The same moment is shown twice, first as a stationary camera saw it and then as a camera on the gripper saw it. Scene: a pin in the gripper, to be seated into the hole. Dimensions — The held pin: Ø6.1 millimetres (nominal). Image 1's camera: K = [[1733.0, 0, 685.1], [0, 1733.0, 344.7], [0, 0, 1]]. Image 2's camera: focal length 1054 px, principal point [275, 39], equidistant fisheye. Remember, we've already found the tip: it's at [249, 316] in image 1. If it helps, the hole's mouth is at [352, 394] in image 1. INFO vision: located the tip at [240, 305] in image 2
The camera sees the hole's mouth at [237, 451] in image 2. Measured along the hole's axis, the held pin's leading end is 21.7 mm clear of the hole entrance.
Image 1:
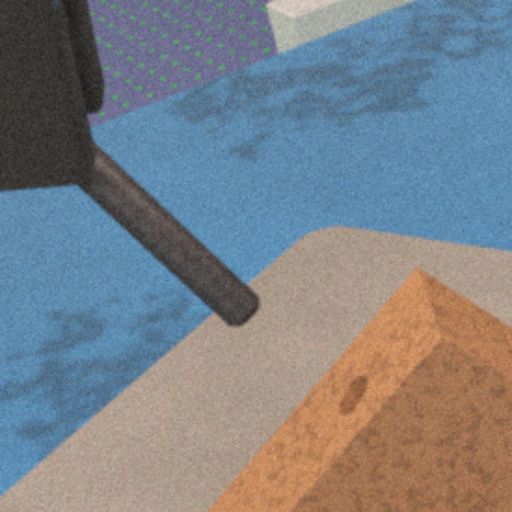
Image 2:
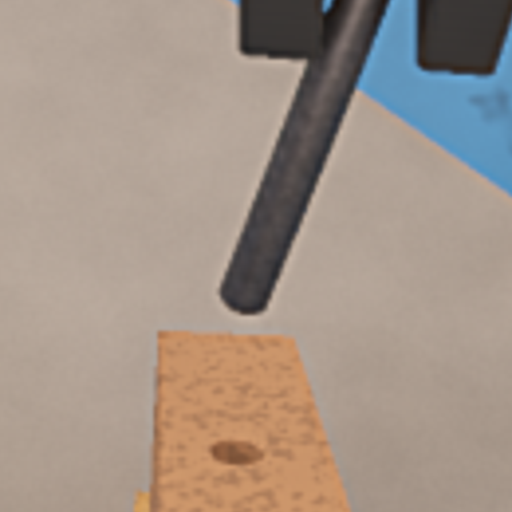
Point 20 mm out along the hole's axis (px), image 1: [245, 333]
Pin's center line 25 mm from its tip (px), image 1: [120, 195]
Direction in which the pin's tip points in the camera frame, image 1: [0.65, 0.68, 0.34]
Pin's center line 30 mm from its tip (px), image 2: [330, 77]
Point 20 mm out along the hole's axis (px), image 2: [248, 309]
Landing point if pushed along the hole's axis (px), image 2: [227, 463]
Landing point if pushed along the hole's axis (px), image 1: [366, 384]
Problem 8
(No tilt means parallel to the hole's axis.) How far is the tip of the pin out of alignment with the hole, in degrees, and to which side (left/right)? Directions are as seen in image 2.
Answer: 15 degrees, left
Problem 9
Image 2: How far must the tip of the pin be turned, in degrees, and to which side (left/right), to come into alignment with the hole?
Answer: 15 degrees, right
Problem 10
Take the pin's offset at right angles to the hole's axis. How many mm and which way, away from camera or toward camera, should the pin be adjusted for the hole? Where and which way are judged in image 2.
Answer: 3.4 mm away from the camera.
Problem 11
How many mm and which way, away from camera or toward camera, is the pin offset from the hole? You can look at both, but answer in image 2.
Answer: 3.4 mm toward the camera.
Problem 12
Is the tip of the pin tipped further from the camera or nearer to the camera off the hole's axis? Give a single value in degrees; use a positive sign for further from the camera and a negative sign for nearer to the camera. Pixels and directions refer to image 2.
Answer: +6
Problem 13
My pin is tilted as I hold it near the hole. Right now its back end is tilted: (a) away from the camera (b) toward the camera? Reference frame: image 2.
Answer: b
